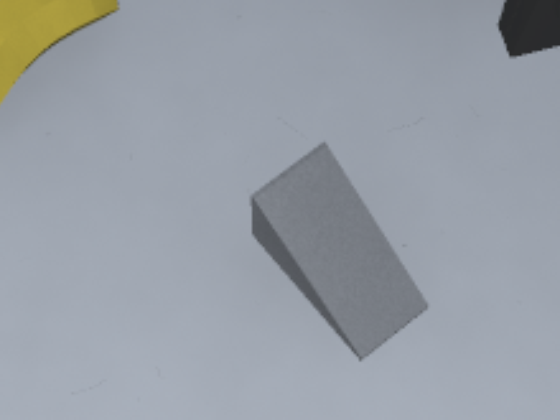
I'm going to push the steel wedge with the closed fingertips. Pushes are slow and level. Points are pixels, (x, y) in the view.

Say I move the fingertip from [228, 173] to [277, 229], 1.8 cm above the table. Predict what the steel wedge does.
It slides, and turns counterclockwise by about 15° (seen from above).
